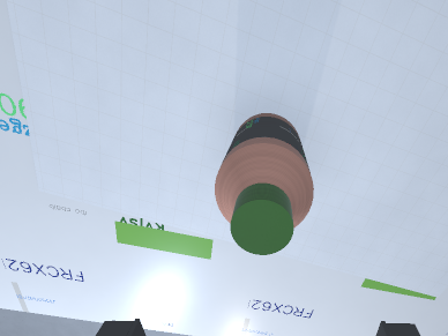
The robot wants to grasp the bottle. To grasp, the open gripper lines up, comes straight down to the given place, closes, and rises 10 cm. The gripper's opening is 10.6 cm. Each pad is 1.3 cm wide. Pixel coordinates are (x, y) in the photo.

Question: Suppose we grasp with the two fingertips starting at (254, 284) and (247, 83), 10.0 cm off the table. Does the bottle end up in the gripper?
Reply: Yes
